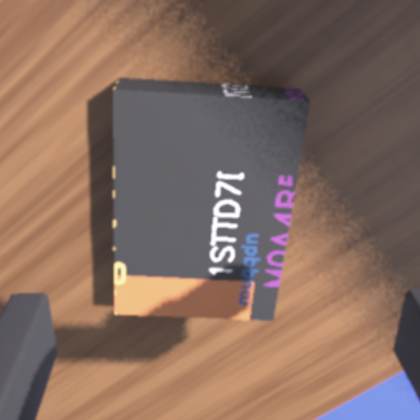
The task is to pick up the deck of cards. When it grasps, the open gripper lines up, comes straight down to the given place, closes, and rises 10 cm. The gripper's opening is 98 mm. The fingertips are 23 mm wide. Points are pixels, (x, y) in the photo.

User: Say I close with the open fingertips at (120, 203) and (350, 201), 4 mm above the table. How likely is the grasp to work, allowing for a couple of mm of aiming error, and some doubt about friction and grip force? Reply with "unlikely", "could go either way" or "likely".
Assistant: could go either way
